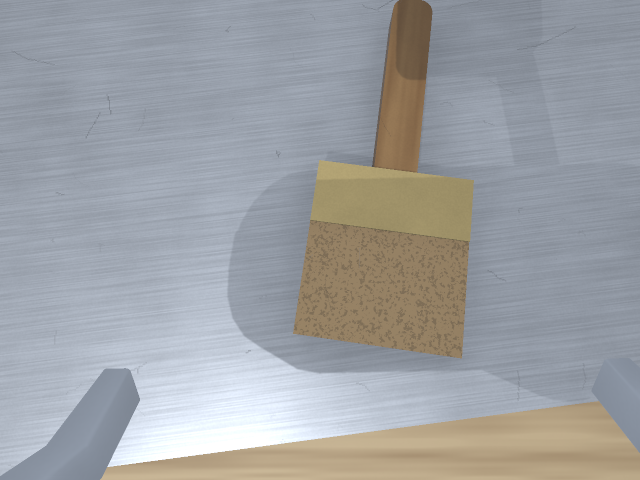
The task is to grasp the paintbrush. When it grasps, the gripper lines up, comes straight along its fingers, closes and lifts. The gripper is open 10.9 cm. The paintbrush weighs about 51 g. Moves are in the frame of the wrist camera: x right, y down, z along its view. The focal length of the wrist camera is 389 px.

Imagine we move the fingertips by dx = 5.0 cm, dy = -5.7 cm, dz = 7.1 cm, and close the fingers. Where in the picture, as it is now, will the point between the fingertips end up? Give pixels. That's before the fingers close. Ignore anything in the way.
(464, 183)

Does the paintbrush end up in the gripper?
No.

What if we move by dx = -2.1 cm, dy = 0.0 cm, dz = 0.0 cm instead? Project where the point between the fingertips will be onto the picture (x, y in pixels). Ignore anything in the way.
(276, 380)

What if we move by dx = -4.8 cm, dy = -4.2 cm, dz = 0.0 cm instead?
(160, 202)
